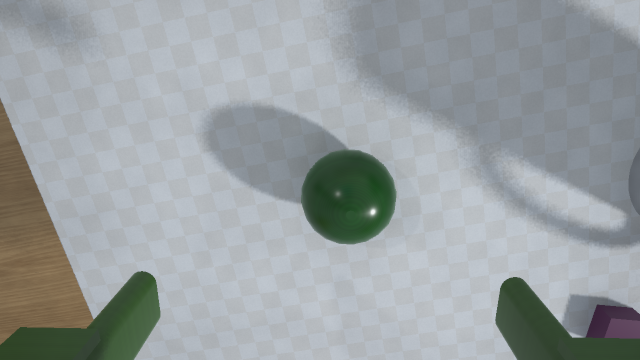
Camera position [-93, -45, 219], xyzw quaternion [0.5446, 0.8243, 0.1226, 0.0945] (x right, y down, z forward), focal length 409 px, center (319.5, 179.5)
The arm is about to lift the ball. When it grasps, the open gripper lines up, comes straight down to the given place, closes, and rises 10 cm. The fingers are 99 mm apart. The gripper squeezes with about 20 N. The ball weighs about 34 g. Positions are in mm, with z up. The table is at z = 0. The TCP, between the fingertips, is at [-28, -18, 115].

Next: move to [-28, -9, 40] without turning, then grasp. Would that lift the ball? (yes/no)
no

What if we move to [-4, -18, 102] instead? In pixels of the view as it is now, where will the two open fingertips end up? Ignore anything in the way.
[155, 330] and [445, 336]

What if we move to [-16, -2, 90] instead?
[219, 298] and [491, 303]
